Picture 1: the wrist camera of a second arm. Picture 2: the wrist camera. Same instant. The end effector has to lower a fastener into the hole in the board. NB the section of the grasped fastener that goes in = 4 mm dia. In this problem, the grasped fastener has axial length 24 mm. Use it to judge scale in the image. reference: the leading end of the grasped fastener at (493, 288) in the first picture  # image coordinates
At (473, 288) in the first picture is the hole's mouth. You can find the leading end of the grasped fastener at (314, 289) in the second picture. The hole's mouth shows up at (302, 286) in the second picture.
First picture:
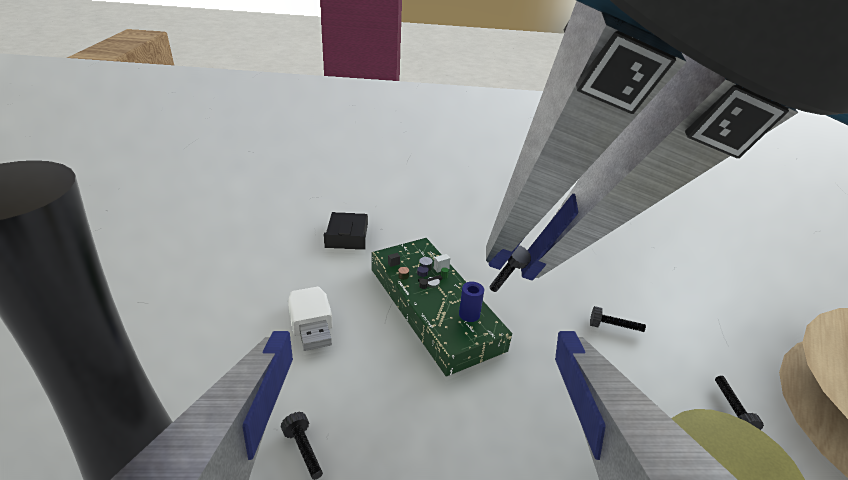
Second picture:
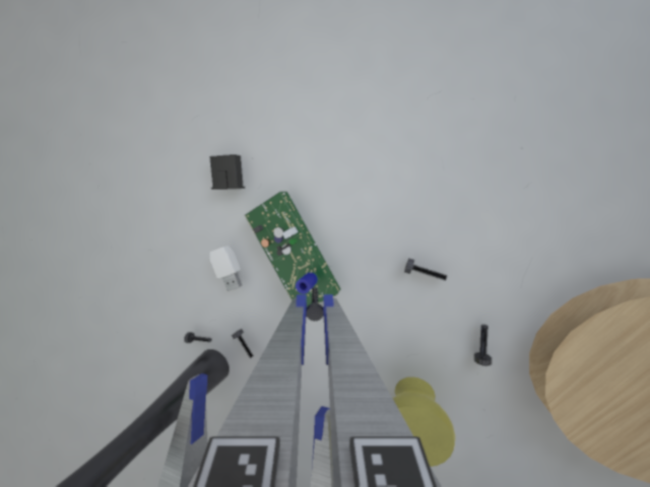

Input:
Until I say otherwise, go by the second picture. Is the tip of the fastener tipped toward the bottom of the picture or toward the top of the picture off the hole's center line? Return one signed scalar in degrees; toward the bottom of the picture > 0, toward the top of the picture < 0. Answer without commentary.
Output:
-10
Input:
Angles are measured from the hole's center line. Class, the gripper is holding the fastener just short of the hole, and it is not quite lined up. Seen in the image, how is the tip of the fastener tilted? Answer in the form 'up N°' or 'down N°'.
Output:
up 10°
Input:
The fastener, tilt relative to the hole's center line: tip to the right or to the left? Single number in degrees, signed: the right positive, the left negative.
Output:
-18
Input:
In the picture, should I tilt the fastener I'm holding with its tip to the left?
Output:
No
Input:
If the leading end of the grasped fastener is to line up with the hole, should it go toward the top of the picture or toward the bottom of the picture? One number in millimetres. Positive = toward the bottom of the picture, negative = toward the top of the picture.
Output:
-0.6
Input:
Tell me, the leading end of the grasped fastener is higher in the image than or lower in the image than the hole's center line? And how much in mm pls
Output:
lower, 0.6 mm
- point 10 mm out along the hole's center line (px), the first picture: (476, 270)
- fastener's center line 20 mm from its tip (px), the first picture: (515, 259)
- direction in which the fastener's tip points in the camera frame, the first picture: [-0.35, 0.63, 0.69]
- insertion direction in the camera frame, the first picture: [-0.06, 0.81, 0.58]
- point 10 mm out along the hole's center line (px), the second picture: (296, 292)
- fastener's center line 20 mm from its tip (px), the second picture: (314, 309)
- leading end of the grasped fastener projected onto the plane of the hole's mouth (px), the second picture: (315, 289)
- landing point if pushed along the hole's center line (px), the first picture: (492, 290)
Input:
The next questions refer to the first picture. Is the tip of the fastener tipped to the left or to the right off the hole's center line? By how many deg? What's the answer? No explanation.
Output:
left, 19 degrees
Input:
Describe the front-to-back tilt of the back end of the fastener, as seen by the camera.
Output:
Leaning toward the camera
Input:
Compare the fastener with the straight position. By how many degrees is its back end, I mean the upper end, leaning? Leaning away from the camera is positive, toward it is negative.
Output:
-8°
